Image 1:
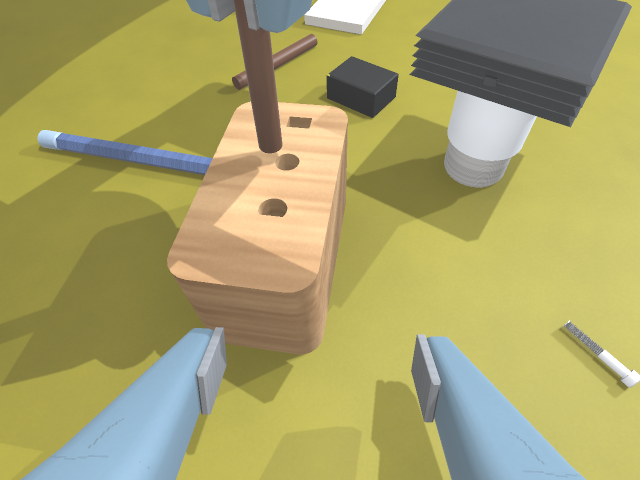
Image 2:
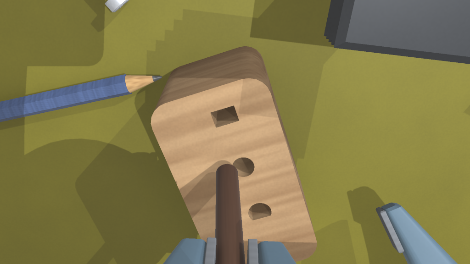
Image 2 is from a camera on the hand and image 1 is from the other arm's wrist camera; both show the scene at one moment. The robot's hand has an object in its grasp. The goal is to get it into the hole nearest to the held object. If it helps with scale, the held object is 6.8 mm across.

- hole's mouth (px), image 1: (287, 161)
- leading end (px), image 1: (270, 145)
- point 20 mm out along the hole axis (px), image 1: (279, 103)
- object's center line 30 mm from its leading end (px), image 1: (256, 45)
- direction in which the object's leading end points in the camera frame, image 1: [0.00, 0.58, 0.81]
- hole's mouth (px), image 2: (243, 167)
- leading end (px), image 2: (226, 173)
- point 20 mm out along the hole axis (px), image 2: (244, 202)
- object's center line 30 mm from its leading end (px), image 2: (229, 234)
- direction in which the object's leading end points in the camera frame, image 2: [-0.03, -0.42, 0.91]
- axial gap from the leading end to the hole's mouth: 4 mm
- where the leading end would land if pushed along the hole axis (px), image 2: (227, 166)
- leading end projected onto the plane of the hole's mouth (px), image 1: (272, 156)
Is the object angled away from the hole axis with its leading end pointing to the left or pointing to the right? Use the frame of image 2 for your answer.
left
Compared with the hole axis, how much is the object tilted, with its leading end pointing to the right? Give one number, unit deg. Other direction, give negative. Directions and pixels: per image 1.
-1
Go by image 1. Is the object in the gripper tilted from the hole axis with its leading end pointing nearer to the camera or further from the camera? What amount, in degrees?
further, 1 degree
